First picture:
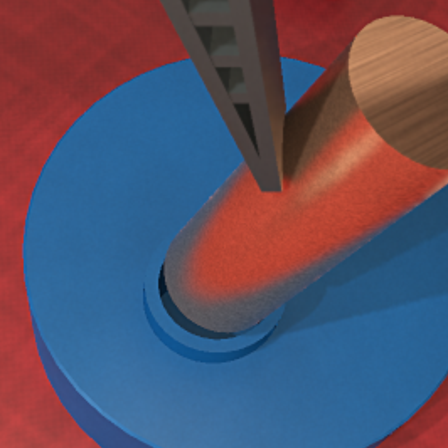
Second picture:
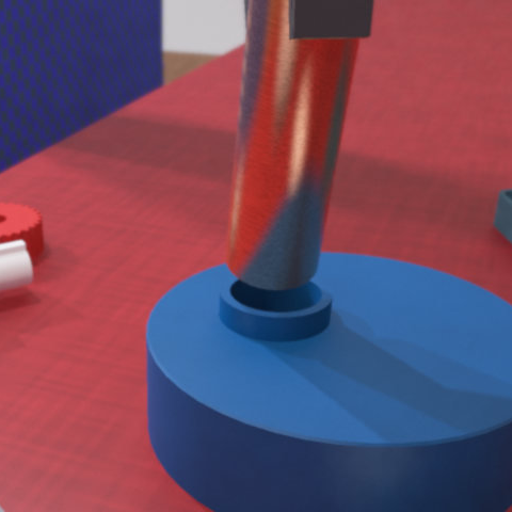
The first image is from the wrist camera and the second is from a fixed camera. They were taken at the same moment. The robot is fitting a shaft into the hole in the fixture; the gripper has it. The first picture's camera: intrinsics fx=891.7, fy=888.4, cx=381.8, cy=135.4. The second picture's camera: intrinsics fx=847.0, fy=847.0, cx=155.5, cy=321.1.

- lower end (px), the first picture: (223, 273)
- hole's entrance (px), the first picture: (218, 282)
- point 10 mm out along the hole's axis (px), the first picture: (223, 266)
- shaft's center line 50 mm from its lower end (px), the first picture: (321, 184)
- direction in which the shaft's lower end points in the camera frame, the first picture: [-0.50, 0.45, 0.74]
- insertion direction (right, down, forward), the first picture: [-0.27, 0.51, 0.82]
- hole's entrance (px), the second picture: (275, 291)
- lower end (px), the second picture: (271, 260)
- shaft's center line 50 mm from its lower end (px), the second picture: (292, 108)
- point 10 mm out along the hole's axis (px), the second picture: (277, 261)
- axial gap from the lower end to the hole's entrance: 10.6 mm
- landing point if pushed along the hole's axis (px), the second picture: (269, 292)
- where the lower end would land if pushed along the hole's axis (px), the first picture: (217, 290)

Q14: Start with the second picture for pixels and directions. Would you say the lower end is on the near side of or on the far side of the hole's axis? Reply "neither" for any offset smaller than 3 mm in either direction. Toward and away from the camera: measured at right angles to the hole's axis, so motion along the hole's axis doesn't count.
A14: neither

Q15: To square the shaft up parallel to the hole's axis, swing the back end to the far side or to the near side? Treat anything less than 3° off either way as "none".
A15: far side

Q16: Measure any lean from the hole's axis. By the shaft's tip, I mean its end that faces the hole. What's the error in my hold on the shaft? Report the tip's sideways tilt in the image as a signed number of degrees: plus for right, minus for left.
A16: -3°

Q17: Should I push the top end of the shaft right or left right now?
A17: Left

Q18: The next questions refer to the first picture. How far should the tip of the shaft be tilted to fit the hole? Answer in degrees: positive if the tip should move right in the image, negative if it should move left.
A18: +14°

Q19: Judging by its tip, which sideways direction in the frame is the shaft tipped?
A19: Left
